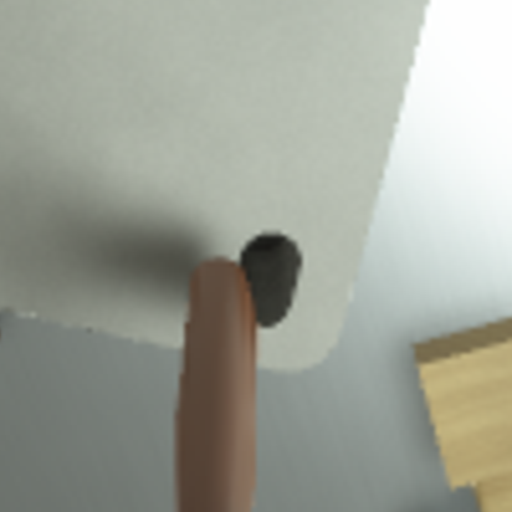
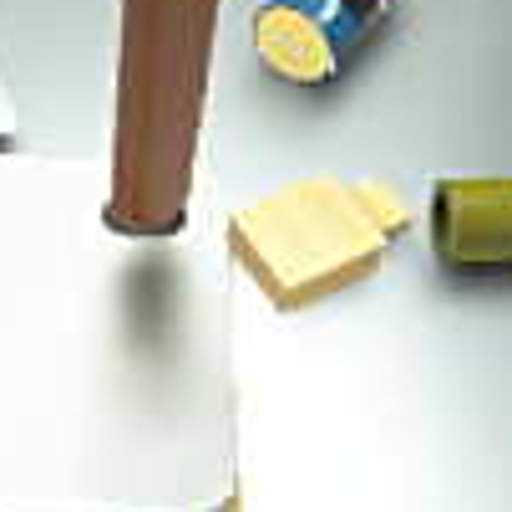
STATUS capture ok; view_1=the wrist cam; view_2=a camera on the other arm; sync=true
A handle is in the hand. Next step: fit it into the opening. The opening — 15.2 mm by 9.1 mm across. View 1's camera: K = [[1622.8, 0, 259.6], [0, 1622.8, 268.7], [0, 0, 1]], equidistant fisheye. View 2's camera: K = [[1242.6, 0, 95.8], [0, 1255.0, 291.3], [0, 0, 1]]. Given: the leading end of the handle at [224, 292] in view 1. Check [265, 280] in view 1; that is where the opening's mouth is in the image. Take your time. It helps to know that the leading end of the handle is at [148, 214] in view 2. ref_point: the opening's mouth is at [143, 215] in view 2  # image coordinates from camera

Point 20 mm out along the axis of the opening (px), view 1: [267, 331]
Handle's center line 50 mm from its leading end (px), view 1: [215, 453]
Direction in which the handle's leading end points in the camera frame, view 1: [0.00, -0.35, 0.94]
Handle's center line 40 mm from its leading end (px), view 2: [168, 25]
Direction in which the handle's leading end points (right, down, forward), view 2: [-0.03, 0.58, 0.82]
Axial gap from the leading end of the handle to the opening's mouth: 7.8 mm
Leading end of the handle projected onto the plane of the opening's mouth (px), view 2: [145, 244]
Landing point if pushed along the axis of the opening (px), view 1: [225, 273]
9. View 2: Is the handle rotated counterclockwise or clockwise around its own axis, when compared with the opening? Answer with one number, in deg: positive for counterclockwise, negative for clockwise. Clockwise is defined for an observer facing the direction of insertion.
+27.8
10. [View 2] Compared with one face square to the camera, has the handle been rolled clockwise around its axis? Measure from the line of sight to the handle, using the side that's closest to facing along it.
No
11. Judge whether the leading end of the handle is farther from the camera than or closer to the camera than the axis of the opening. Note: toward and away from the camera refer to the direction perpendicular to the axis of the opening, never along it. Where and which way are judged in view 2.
Closer
